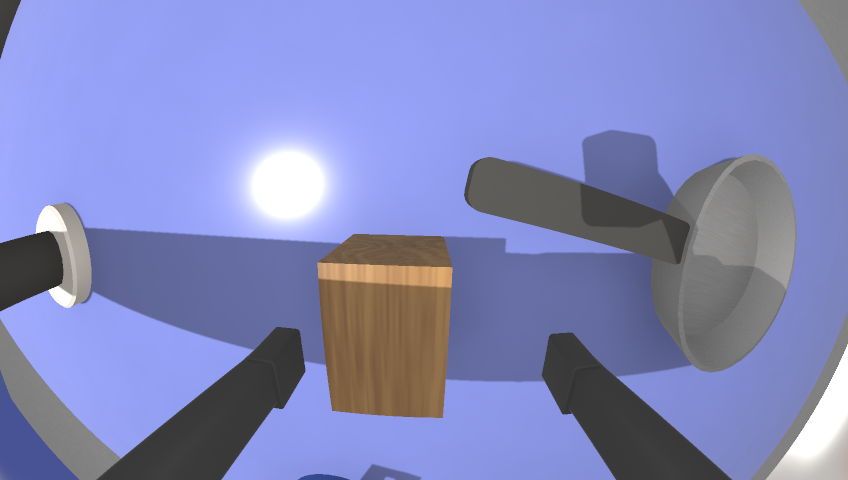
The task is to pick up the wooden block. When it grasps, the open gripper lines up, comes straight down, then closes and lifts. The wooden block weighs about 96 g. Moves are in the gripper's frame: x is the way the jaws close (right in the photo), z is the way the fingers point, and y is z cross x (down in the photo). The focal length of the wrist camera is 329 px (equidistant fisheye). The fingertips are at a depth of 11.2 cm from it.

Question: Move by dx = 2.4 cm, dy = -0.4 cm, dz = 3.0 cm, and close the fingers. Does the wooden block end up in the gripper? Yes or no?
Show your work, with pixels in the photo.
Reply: Open fingertips: (376, 314) and (572, 313)
Their height above the table: 2.7 cm
Way in: a finger hits the wooden block at (336, 324).
Answer: No

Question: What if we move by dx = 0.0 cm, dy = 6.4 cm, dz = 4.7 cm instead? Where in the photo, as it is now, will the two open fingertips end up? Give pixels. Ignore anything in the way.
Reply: (345, 404) and (500, 407)

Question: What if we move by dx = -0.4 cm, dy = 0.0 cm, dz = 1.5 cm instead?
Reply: (306, 332) and (524, 338)

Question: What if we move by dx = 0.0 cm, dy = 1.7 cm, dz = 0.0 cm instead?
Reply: (308, 387) and (536, 391)

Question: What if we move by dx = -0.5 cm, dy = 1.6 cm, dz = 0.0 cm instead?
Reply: (295, 383) and (525, 390)

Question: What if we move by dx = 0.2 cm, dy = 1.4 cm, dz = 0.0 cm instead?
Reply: (312, 382) and (543, 386)

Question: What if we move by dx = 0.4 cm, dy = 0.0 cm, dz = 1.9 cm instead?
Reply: (327, 330) and (539, 333)

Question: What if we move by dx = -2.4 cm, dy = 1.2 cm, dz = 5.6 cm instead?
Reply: (300, 317) and (464, 324)
